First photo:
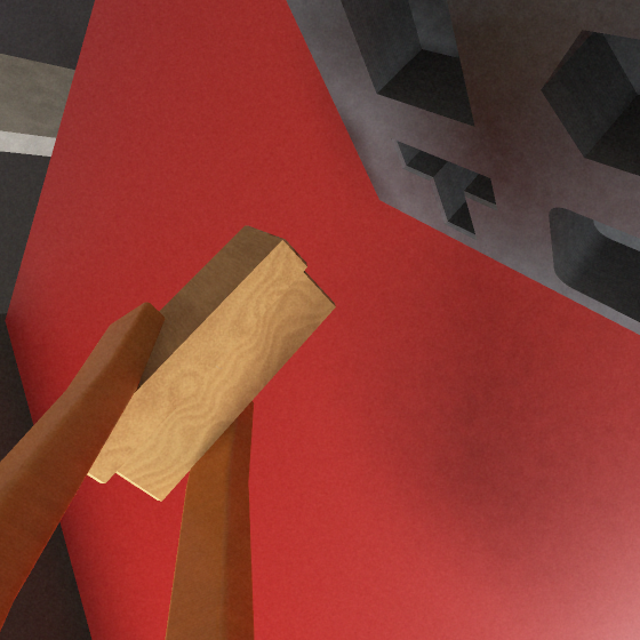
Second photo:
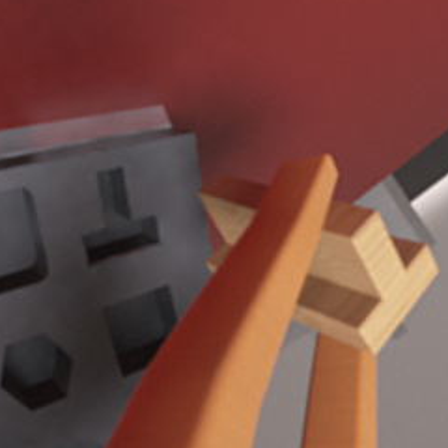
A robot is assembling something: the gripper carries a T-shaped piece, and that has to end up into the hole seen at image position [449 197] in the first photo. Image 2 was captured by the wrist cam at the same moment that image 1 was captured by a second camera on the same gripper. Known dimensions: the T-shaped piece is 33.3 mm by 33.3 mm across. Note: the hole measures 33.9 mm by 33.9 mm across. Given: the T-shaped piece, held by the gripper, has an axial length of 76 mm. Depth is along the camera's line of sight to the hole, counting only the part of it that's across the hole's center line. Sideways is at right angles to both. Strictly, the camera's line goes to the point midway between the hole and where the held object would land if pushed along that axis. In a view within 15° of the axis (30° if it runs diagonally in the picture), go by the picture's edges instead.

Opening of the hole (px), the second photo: (118,212)
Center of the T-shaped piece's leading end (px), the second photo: (228,219)

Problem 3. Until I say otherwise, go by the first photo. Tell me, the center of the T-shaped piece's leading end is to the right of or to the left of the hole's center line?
Left

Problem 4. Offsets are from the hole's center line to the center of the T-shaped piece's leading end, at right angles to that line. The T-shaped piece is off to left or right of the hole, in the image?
Left
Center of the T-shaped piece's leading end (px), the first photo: (298,267)
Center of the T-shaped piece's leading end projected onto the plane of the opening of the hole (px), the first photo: (390,170)

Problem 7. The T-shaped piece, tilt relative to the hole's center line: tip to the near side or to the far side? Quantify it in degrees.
0°

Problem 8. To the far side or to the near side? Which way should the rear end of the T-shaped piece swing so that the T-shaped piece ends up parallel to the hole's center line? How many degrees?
0°

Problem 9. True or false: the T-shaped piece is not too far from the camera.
False

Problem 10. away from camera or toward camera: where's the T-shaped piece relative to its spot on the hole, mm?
away from camera, 15.4 mm

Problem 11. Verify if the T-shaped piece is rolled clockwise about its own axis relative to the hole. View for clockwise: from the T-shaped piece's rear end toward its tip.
No

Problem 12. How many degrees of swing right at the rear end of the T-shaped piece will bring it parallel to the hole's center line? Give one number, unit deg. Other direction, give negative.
-1
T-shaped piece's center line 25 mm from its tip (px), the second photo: (270,234)
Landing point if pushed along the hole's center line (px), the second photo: (170,198)
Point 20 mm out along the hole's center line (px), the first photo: (407,244)
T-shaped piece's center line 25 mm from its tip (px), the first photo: (242,326)

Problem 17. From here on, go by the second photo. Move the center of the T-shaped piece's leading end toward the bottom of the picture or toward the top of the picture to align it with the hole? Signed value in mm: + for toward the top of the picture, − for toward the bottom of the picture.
-13.8

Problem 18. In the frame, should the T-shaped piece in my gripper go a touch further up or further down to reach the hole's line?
down
